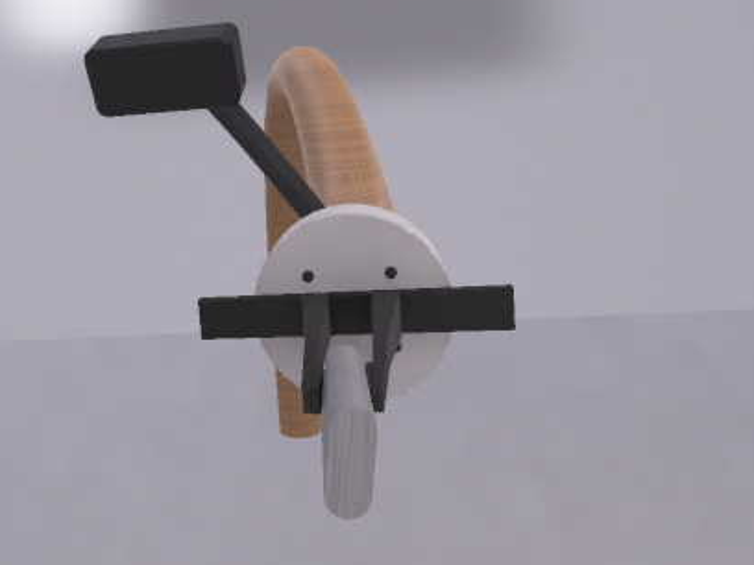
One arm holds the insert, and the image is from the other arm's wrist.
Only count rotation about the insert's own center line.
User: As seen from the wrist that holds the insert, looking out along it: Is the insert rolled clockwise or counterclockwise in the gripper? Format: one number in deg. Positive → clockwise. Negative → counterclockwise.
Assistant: -8
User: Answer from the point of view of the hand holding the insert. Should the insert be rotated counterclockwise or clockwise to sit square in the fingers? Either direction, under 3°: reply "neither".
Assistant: Clockwise
